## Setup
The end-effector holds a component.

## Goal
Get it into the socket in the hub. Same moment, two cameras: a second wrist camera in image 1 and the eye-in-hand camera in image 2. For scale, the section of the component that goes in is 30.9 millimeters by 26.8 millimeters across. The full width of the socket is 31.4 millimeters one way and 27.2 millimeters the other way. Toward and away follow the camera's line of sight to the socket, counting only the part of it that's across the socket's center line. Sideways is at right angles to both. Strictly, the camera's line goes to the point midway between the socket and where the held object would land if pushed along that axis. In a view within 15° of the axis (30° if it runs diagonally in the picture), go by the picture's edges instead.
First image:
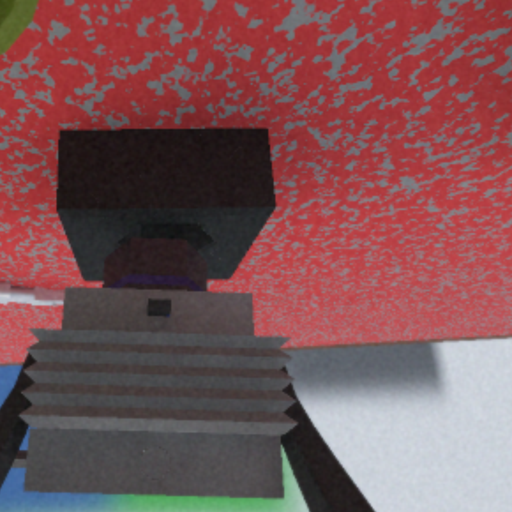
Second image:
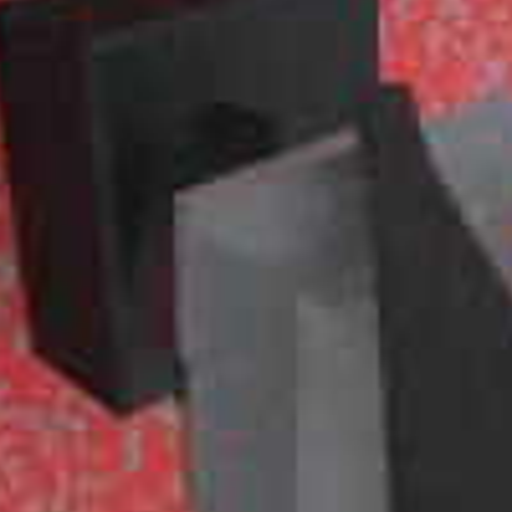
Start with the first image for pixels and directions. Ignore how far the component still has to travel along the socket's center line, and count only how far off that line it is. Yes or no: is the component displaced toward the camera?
Yes
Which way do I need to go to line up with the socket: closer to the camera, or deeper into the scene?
Deeper into the scene.
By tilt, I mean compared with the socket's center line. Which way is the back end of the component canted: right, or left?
It's canted left.
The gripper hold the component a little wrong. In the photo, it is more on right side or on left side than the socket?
Left side
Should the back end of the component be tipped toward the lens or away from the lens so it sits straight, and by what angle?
Away from the lens, 2°
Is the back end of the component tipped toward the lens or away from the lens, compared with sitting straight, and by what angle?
Toward the lens, 2°
